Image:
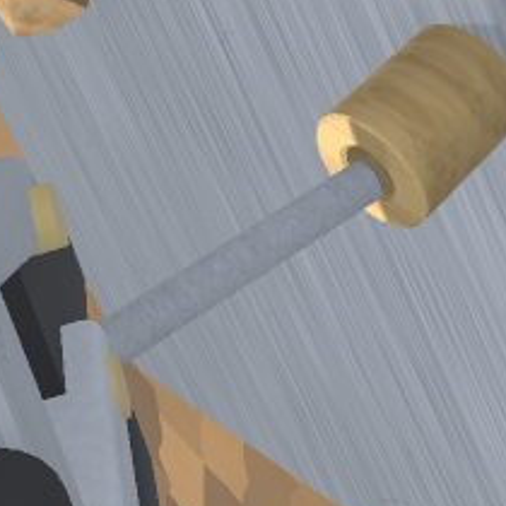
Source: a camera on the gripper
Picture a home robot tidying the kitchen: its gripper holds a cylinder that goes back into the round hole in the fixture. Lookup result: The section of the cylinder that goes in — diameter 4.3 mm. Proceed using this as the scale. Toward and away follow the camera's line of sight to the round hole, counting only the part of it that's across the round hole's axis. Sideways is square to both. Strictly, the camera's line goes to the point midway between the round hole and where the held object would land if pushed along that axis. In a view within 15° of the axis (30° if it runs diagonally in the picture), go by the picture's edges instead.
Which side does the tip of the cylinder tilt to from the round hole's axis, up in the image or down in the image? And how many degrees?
Down, 9°
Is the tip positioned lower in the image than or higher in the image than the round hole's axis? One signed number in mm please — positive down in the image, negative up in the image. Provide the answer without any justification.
+1
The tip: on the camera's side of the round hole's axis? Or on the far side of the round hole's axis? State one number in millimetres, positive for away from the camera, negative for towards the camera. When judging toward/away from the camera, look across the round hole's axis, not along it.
-1
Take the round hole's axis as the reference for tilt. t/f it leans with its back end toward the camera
false
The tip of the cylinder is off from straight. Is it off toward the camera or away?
toward
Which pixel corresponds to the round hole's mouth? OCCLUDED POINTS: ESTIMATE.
[367, 172]
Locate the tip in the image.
[371, 177]
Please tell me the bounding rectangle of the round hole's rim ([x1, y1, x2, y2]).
[343, 148, 391, 197]
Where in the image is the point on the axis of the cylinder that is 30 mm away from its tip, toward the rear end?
[132, 330]
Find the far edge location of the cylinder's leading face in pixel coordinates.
[366, 182]
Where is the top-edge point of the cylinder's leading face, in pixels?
[361, 163]
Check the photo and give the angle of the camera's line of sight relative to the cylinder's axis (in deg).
63°
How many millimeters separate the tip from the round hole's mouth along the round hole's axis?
0 mm
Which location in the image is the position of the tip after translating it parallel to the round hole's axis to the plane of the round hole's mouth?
[373, 175]
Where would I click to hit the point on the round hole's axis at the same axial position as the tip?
[364, 175]
